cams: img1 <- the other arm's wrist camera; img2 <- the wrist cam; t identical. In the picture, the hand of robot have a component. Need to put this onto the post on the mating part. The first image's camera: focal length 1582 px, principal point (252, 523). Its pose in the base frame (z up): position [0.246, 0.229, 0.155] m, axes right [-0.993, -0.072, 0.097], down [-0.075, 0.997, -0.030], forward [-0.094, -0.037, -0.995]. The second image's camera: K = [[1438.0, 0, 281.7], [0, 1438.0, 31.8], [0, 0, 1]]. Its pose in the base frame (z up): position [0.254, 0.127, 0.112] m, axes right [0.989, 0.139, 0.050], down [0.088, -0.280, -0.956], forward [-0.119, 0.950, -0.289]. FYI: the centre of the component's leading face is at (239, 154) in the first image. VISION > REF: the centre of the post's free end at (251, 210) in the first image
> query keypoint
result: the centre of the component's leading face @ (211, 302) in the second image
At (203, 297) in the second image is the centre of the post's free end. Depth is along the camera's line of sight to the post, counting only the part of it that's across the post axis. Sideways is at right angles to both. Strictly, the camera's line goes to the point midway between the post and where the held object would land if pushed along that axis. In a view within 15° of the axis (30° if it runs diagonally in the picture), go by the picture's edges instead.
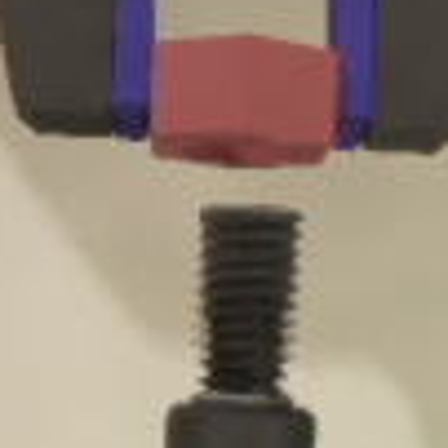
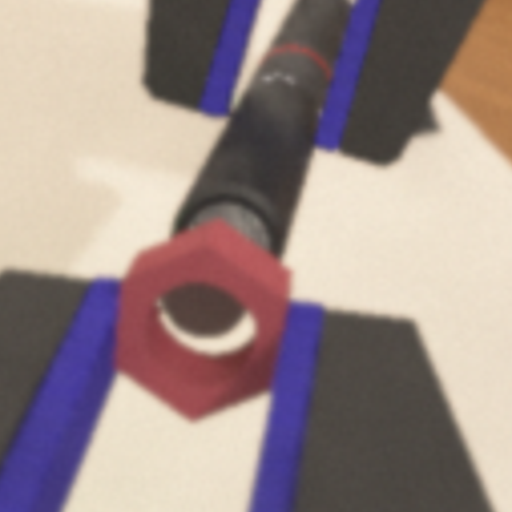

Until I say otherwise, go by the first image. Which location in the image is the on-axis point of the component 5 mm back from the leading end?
(242, 59)
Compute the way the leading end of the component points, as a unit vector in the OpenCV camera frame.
[-0.04, 1.00, 0.07]
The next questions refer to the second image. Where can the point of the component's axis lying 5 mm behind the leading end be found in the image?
(199, 334)
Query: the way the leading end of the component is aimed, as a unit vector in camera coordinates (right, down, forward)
[0.09, -0.19, 0.98]
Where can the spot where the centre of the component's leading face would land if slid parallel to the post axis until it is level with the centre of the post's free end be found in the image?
(218, 285)
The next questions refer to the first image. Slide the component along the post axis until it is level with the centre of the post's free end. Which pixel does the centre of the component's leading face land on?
(236, 207)
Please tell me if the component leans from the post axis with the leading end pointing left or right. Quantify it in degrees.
1 degree right
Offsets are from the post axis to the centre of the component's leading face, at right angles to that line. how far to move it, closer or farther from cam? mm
farther, 1.0 mm
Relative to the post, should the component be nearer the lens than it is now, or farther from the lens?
Farther
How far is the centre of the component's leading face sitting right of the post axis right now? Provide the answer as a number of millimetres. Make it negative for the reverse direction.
-0.8
